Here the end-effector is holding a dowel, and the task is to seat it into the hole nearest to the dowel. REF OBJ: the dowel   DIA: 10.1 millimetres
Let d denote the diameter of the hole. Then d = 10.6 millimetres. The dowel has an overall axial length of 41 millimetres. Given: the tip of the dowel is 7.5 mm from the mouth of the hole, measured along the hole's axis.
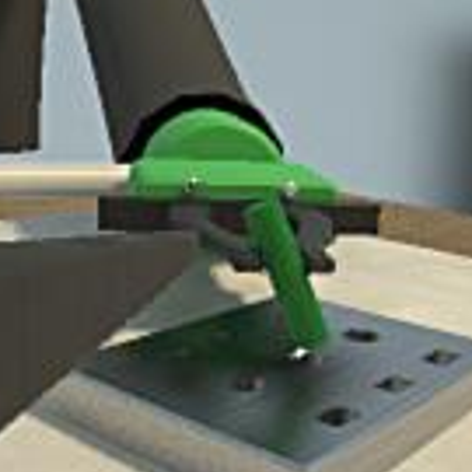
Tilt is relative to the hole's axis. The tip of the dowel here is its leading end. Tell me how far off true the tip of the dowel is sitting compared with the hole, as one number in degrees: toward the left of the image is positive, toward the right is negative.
-25°
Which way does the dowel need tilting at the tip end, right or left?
Left
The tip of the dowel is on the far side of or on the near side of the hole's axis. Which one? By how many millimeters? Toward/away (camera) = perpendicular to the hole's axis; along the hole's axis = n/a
Unclear from this view: somewhere between 10.0 mm to the near side and 2.0 mm to the far side. I'd look again from closer, or from another side.
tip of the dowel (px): [314, 341]
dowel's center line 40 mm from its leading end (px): [260, 208]
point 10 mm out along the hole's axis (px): [312, 325]
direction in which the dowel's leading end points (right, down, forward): [0.38, 0.92, 0.05]
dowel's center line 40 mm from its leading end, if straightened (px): [326, 198]
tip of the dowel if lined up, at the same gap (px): [311, 333]
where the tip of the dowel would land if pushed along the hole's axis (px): [311, 367]
